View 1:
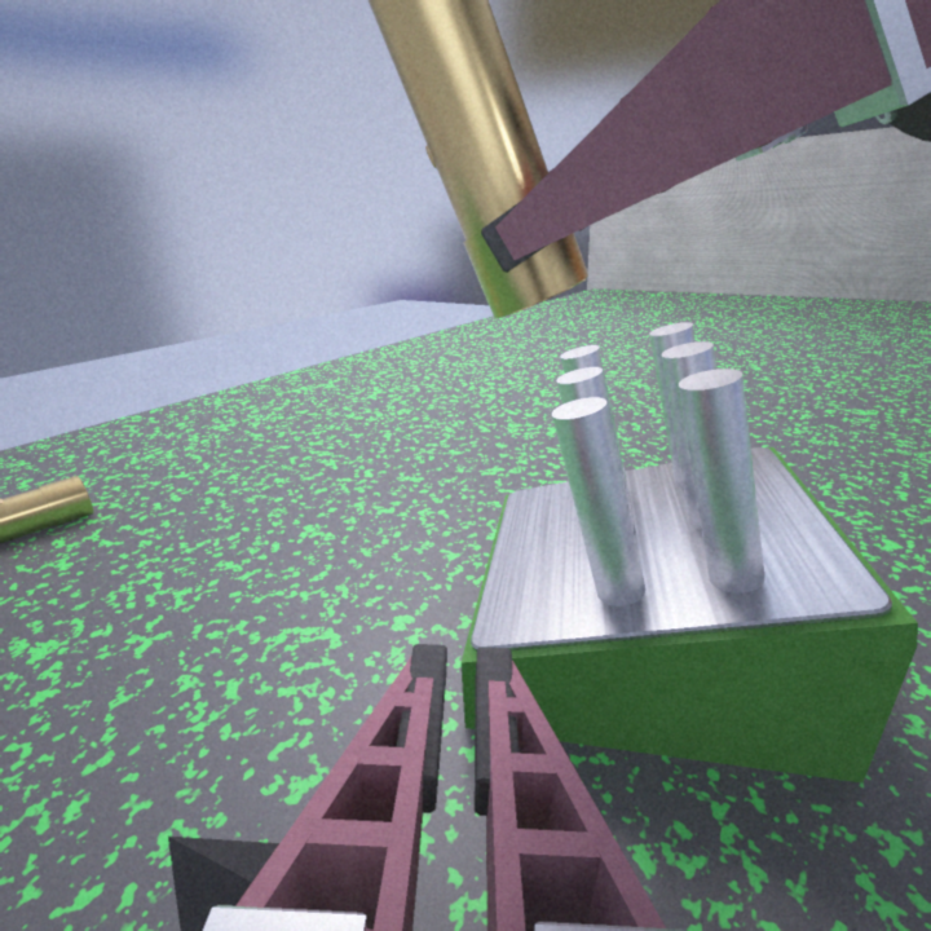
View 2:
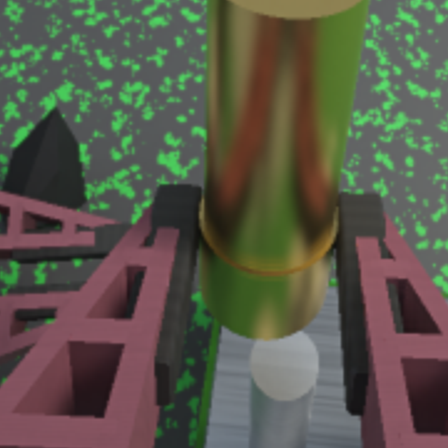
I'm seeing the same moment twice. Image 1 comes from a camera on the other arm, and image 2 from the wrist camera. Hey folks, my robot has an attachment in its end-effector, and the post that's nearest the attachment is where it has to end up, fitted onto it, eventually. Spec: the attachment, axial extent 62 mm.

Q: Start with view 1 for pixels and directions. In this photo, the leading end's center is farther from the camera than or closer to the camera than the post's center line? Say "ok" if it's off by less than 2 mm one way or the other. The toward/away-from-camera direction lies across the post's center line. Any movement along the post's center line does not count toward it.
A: Closer
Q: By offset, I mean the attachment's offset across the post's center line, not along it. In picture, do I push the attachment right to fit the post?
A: Yes
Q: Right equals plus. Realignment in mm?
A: 2.7 mm
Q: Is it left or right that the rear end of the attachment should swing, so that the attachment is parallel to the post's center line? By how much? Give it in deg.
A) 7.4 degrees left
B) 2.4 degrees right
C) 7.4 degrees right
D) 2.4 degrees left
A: C
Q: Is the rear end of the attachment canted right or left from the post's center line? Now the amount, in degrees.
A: 7.4 degrees left
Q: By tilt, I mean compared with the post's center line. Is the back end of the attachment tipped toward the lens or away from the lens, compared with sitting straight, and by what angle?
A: Away from the lens, 1.8°
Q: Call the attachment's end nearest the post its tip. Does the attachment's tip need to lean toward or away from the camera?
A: It needs to lean away from the camera.
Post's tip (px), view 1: (578, 407)
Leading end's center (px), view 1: (540, 297)
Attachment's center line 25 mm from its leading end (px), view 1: (495, 178)
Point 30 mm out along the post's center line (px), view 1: (549, 281)
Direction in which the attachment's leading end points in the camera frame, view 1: [0.41, 0.86, 0.30]
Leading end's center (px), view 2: (263, 277)
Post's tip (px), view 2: (284, 362)
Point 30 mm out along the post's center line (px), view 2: (291, 287)
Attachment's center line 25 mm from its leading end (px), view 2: (272, 176)
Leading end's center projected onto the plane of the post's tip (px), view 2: (260, 346)
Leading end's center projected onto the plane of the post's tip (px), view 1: (569, 416)
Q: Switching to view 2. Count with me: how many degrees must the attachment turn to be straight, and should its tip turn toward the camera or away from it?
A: 7.5 degrees, away from the camera.
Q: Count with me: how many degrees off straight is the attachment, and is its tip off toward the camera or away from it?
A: 7.5 degrees, toward the camera.
